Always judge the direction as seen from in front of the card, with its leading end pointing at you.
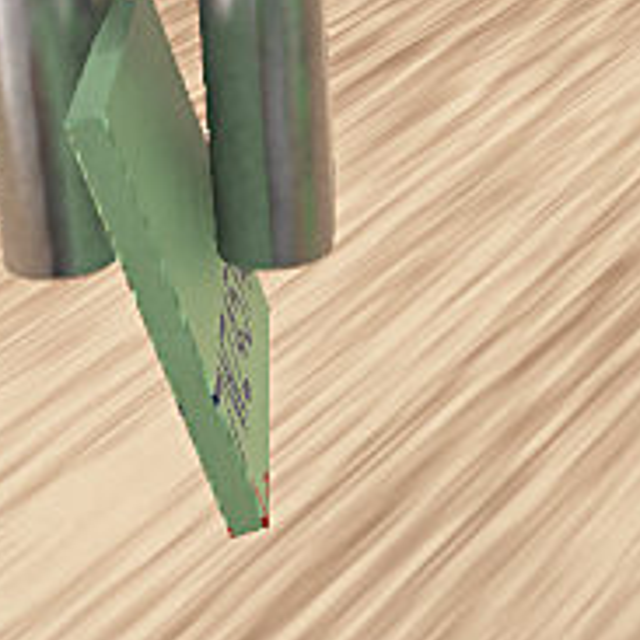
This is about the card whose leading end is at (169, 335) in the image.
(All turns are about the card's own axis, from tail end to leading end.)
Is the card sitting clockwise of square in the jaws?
No
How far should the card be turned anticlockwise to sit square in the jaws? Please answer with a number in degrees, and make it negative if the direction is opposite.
-16
